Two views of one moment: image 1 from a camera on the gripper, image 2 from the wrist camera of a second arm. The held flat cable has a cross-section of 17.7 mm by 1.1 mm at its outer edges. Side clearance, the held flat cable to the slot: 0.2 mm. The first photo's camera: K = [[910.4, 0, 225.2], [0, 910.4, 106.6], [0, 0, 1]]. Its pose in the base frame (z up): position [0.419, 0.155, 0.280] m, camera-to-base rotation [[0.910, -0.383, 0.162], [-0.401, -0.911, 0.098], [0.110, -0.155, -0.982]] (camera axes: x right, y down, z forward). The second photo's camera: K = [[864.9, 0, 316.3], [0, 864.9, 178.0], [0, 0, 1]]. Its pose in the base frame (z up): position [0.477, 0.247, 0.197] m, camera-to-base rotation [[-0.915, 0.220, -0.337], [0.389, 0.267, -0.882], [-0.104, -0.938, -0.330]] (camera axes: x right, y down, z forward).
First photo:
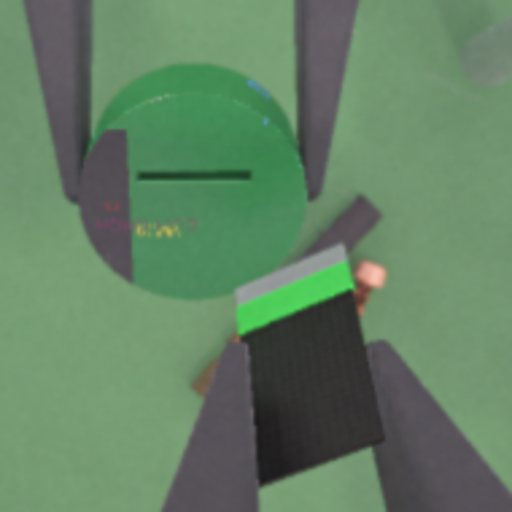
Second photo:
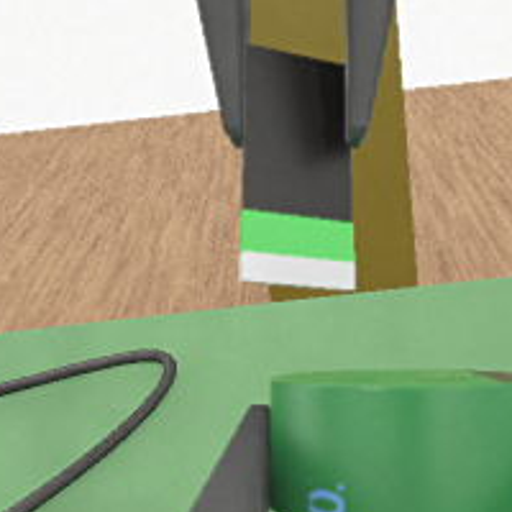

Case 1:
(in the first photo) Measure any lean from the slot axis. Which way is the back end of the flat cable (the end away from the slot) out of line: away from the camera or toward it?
Away from the camera
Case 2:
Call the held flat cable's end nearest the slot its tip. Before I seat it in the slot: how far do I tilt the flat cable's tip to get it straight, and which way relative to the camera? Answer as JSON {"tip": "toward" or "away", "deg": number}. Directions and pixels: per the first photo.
{"tip": "away", "deg": 8}
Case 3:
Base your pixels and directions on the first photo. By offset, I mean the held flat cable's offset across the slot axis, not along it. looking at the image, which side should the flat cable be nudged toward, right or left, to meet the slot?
left
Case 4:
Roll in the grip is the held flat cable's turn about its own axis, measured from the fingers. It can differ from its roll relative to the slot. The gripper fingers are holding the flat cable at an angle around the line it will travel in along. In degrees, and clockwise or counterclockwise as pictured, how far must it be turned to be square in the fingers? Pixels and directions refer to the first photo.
28 degrees, clockwise
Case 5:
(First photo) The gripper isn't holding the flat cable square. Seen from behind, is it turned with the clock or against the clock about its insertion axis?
It's turned against the clock.
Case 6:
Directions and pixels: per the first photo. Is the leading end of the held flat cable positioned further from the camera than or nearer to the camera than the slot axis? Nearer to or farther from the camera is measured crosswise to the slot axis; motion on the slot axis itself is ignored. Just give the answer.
further
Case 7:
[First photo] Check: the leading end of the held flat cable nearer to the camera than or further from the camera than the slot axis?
further
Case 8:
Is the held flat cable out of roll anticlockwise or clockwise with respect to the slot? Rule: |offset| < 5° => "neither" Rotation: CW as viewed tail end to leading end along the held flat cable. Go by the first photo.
anticlockwise
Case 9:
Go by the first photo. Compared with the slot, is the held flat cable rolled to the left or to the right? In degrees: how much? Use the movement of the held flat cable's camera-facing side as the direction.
28° left
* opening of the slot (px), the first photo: (194, 176)
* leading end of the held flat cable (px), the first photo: (289, 269)
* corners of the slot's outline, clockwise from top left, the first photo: (136, 173), (251, 171), (250, 180), (137, 181)
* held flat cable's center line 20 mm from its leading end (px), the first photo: (302, 365)
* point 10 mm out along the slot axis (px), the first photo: (193, 204)
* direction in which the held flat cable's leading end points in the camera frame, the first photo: [-0.02, -0.48, 0.88]
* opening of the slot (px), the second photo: (409, 378)
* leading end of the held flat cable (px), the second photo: (298, 285)
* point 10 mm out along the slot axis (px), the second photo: (407, 300)
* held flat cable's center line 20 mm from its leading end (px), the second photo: (298, 153)
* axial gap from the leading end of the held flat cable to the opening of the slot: 12.4 mm
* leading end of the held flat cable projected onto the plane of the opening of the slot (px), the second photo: (298, 374)
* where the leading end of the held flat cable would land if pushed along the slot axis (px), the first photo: (283, 230)
